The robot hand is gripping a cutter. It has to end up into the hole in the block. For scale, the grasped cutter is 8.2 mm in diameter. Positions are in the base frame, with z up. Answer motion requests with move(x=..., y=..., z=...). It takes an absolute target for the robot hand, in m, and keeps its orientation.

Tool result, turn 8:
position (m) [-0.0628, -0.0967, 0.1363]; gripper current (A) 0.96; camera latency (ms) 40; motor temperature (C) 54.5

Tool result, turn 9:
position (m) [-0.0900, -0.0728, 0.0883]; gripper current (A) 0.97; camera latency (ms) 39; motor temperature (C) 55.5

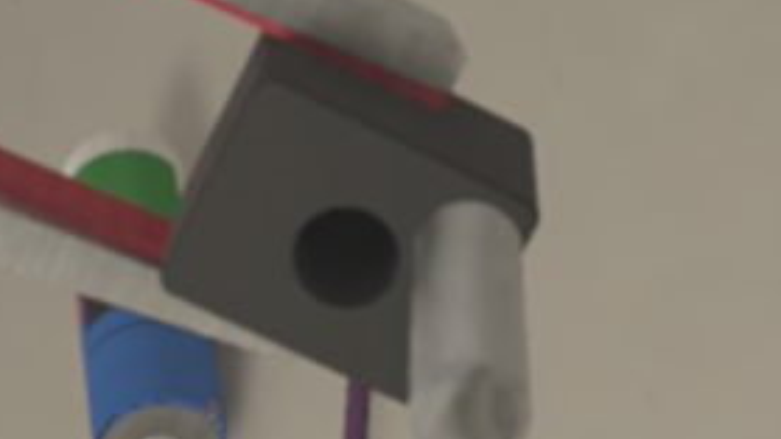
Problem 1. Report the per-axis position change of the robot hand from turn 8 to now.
[-0.0272, 0.0239, -0.0480]
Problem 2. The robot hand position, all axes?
[-0.0900, -0.0728, 0.0883]
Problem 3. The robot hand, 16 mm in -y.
move(x=-0.0900, y=-0.0888, z=0.0883)
